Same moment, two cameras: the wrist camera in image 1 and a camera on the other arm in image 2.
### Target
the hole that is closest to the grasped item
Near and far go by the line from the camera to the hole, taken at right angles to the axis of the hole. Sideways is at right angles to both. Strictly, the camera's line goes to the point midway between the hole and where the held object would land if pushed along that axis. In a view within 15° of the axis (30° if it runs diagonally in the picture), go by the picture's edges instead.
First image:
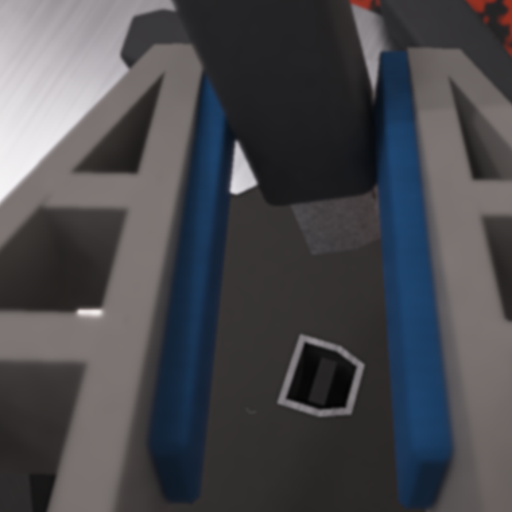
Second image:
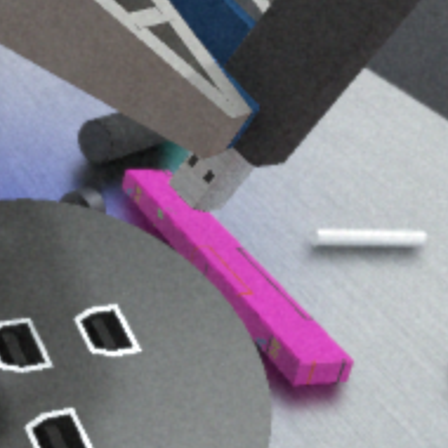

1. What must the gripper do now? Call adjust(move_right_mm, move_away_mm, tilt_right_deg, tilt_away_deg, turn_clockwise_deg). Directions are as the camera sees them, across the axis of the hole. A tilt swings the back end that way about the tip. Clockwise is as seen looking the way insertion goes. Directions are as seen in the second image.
adjust(-0.3, 0.9, -7, -14, 16)
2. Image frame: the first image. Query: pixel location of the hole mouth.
[323, 378]
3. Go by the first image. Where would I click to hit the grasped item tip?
[347, 218]
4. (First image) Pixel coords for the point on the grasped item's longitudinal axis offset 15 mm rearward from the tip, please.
[313, 121]
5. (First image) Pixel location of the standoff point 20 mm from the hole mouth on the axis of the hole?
[331, 304]
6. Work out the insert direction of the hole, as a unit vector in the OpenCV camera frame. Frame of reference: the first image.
[-0.02, 0.67, 0.74]
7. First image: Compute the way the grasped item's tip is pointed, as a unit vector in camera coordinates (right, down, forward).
[0.25, 0.66, 0.71]
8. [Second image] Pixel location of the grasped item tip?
[191, 194]
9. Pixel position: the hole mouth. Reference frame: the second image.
[105, 331]
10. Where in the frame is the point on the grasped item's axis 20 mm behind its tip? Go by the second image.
[271, 94]
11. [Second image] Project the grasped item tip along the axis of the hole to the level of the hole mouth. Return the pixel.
[105, 335]
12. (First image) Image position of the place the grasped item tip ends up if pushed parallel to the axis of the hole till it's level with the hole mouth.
[328, 373]
